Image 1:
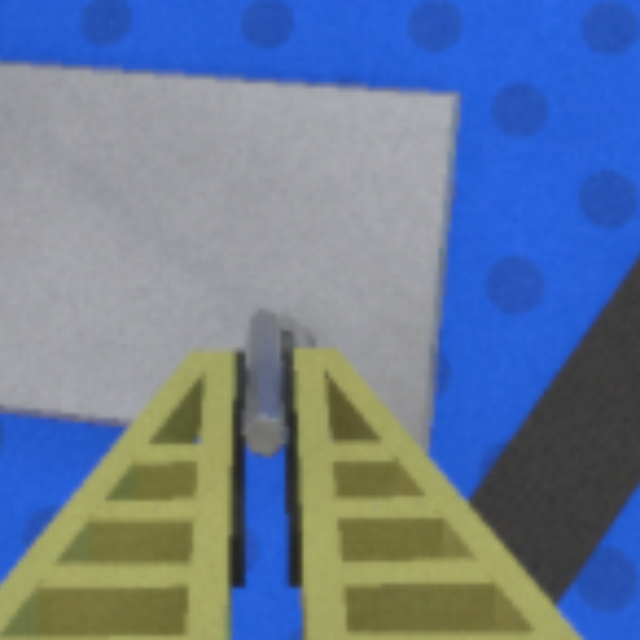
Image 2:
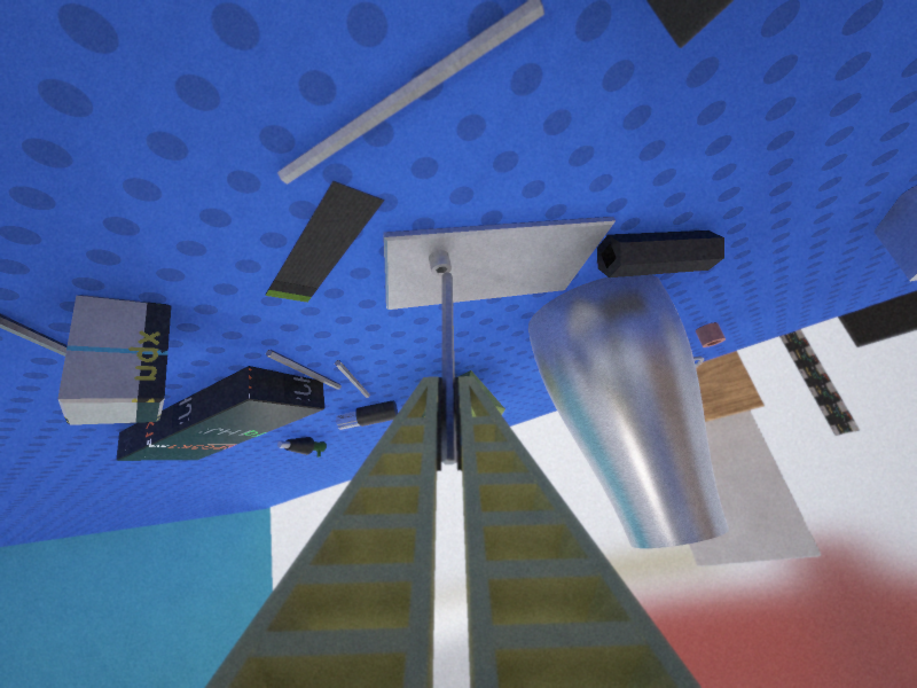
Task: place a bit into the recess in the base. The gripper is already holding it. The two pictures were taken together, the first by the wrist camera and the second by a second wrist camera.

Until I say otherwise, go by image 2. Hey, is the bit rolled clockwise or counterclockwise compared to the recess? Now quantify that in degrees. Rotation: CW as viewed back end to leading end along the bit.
Hard to tell from this view: somewhere between 28° clockwise and 5° counterclockwise. I'd look again from closer, or from another side.
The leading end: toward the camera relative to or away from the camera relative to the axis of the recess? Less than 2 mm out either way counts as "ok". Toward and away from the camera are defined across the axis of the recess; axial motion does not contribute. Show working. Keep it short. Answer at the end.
Image 2: leading end at (447, 275), recess at (441, 269)
Image 1: leading end at (264, 323), recess at (280, 344)
Let g be the gap along the axis, d the offset away from image 2's camera, and s the offset to the right in image 2
s ≈ 1.4 mm
In image 2 it looks 2.2 mm out along the axis: 0.84 g + 0.54 d = 2.2
In image 1 it looks -1.0 mm across the axis (down is positive): -0.75 d + 0.66 s = -1.0
Solving: g = 1.0 mm, d = 2.6 mm
Answer: away
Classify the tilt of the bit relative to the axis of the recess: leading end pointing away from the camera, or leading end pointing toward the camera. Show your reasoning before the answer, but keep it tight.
If it were straight, the bit would be seen about 58° from end-on
It's seen about 42° from end-on
Its back end leans 58 - 42 = 16° toward the camera, so its leading end points away from the camera
Answer: away
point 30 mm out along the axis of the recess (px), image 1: (227, 308)
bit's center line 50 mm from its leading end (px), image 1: (264, 403)
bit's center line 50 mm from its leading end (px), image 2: (448, 409)
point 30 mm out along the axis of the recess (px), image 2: (460, 353)
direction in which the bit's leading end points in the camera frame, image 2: [-0.03, -0.79, 0.62]
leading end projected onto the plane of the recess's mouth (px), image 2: (446, 273)
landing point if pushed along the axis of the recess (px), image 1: (265, 324)
